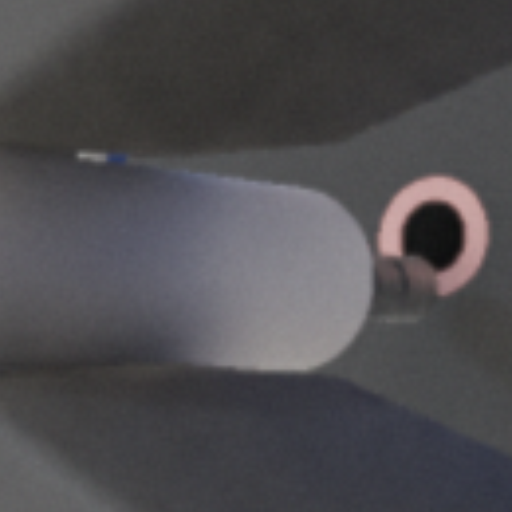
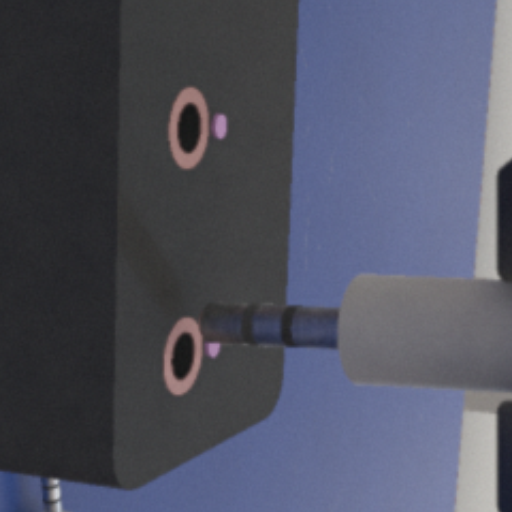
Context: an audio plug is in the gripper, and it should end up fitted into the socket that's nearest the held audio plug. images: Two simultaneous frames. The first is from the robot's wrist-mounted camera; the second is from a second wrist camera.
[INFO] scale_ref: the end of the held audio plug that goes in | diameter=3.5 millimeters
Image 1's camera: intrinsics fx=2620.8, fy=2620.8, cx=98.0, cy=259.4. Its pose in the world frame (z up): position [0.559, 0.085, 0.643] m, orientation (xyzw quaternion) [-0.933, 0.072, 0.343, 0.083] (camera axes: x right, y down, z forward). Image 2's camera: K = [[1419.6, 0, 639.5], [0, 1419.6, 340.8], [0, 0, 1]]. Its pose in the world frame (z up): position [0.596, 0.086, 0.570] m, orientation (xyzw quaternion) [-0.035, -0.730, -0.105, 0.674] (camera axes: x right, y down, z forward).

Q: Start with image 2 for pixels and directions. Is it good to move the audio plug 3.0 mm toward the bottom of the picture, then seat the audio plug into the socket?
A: Not yet. Tilt the audio plug's rear end 4° toward the bottom of the picture and 4° to the far side, pivoting on its leading end. Then make that move, and guide it straight in.
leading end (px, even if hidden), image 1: [414, 289]
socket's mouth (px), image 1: [433, 237]
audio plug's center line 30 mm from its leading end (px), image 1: [118, 265]
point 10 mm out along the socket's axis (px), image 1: [340, 212]
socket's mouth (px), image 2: [182, 356]
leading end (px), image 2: [205, 322]
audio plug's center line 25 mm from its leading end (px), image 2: [488, 335]
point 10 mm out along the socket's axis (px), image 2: [294, 370]
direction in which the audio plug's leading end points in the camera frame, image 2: [-0.98, -0.04, 0.21]
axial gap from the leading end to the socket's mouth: 1.6 mm
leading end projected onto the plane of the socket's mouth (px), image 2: [187, 320]
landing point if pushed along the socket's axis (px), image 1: [428, 292]
